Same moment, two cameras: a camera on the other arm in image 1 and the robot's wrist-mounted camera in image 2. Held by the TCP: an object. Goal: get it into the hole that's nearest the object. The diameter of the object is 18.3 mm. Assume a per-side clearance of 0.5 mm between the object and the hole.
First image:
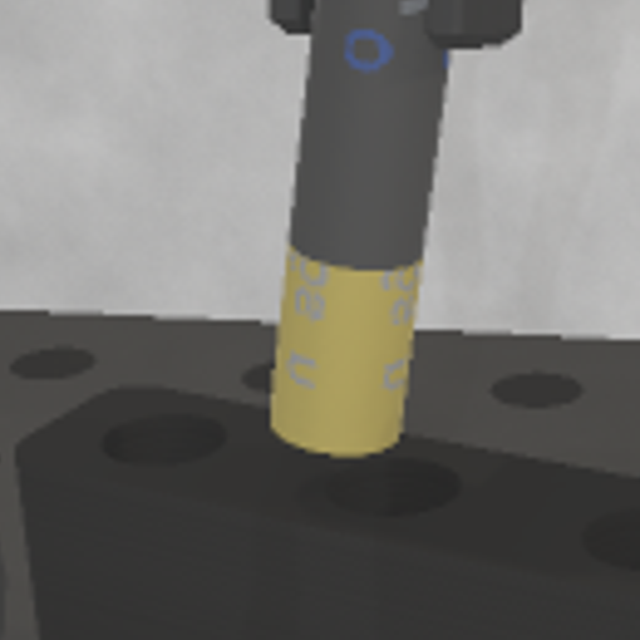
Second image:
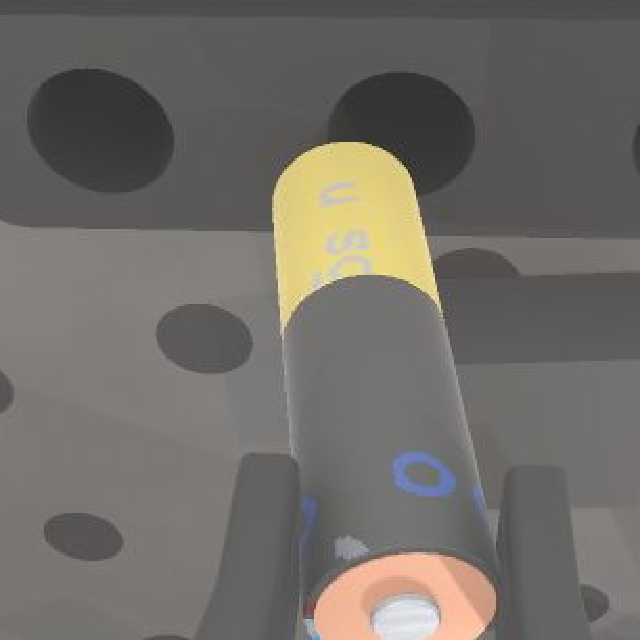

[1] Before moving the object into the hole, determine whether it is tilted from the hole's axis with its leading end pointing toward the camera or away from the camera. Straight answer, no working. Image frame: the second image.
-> away
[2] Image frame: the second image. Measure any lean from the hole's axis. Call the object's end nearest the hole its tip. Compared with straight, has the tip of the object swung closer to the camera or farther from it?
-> farther
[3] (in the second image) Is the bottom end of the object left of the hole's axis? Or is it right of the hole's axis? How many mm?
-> left, 6.7 mm
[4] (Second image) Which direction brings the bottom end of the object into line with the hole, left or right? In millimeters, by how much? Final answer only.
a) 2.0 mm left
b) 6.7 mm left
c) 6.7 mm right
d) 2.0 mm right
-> c
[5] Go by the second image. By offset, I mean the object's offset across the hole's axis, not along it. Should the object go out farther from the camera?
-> No
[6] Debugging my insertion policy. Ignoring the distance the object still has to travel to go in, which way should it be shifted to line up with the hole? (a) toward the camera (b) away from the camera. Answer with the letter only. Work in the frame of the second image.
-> a
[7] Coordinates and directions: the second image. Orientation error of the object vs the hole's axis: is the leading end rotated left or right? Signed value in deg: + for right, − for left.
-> -8
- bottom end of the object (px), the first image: (334, 428)
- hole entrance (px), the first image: (393, 486)
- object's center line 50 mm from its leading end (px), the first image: (376, 81)
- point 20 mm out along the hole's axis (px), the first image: (388, 353)
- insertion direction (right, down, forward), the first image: [0.01, 0.92, 0.38]
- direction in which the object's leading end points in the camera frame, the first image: [-0.15, 0.91, 0.39]
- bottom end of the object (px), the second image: (343, 202)
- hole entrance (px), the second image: (400, 137)
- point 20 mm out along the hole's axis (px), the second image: (395, 234)
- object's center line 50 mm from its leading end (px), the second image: (386, 490)
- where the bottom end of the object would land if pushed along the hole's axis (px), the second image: (348, 160)
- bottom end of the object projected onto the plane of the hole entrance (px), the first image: (337, 487)
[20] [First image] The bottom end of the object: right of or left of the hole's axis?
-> left
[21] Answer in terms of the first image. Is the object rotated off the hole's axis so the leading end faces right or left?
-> left
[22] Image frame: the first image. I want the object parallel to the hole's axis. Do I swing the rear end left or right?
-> left
